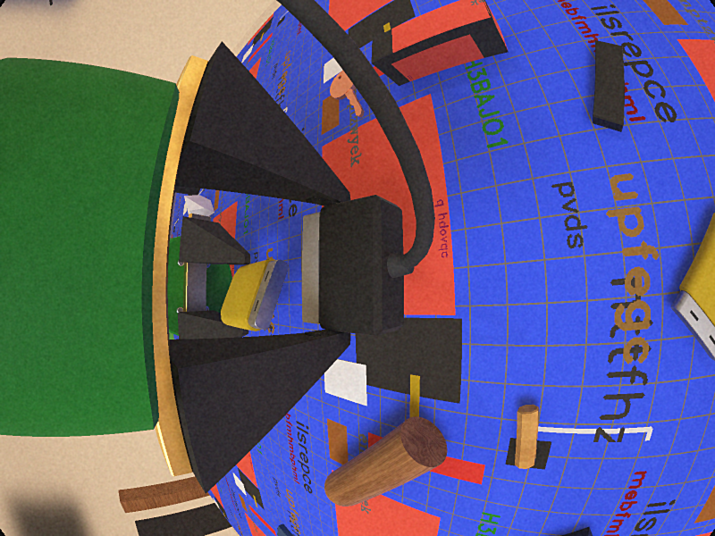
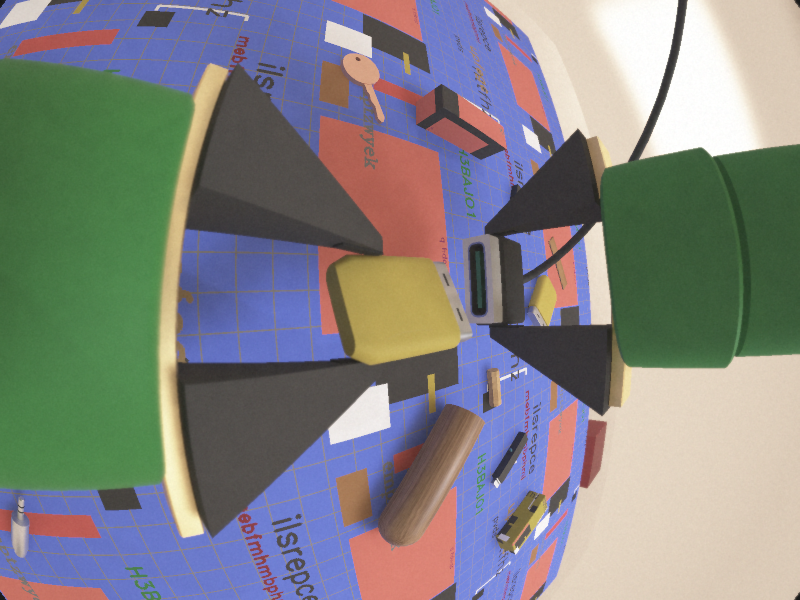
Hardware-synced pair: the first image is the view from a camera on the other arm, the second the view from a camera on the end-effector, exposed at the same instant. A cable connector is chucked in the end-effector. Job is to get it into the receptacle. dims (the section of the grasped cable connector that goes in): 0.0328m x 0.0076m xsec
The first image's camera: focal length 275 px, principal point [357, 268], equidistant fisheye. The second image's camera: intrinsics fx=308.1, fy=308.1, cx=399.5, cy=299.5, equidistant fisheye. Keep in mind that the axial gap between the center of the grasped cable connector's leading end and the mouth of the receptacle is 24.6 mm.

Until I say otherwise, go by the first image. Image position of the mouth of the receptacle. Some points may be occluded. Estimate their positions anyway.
[316, 269]

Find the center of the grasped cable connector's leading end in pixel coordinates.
[272, 293]

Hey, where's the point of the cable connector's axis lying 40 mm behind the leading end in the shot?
[238, 295]

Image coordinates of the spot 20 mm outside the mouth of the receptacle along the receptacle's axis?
[284, 270]

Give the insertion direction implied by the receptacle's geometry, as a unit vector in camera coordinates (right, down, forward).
[0.81, -0.04, -0.59]

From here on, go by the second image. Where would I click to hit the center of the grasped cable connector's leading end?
[452, 300]

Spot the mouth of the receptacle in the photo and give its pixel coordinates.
[477, 279]

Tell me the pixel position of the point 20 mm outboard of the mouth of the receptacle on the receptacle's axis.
[452, 276]

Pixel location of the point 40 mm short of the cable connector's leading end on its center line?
[362, 307]

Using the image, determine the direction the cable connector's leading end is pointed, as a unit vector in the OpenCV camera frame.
[0.80, -0.05, 0.60]

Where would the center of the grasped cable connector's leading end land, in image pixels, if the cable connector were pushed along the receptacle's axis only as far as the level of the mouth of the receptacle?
[484, 301]

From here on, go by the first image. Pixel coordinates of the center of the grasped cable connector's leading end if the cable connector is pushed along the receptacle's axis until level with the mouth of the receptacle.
[310, 295]

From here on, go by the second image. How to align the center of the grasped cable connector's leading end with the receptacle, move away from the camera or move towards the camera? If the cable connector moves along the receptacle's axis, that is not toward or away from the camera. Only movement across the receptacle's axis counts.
Away

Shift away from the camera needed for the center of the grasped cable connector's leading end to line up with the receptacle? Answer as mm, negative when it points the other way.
+4.6

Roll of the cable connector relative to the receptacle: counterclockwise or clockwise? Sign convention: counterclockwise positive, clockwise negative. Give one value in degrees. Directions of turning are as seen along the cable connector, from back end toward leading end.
+23

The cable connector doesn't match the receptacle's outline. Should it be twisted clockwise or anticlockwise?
clockwise

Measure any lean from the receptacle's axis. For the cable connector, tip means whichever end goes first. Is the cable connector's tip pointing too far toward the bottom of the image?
No

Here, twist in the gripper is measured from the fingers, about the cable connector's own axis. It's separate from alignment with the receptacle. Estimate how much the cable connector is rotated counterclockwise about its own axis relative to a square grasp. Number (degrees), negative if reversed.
+23

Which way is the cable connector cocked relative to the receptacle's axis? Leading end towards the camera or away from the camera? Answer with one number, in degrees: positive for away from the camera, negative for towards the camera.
-6

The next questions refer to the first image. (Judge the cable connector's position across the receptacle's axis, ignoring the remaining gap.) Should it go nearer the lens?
No

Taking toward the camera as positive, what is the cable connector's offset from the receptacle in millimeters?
3.4 mm
